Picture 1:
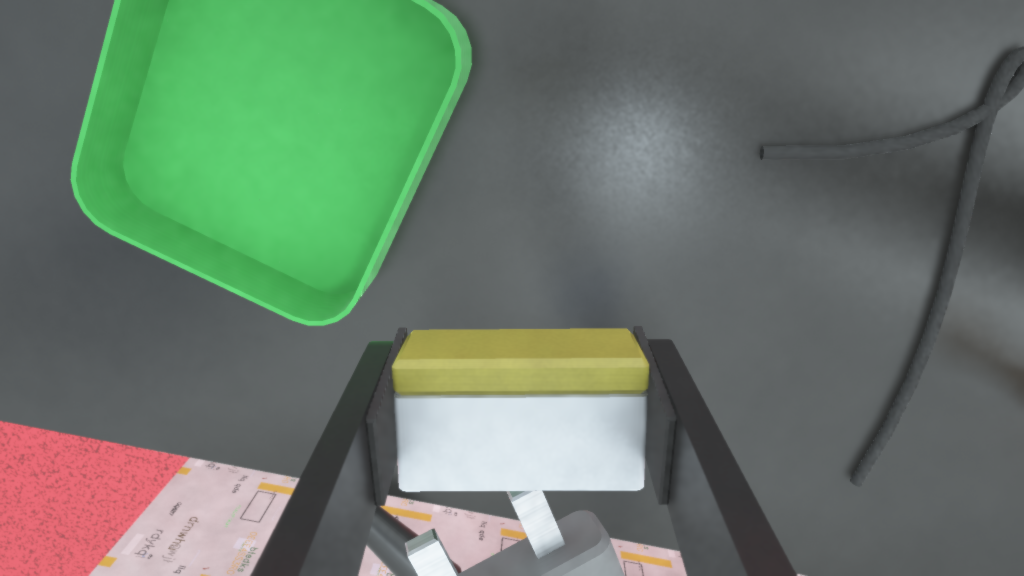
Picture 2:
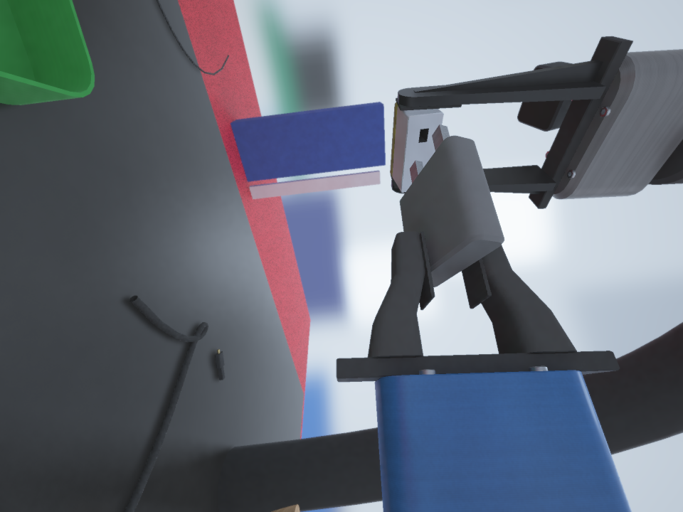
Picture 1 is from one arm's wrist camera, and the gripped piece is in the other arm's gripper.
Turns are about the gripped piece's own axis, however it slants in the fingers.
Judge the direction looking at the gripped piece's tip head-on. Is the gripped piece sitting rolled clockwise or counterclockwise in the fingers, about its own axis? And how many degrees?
16° counterclockwise
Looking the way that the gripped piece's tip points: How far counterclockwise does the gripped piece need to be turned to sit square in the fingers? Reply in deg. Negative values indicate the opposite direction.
16
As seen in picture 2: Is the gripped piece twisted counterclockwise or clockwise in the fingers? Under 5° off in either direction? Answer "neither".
clockwise
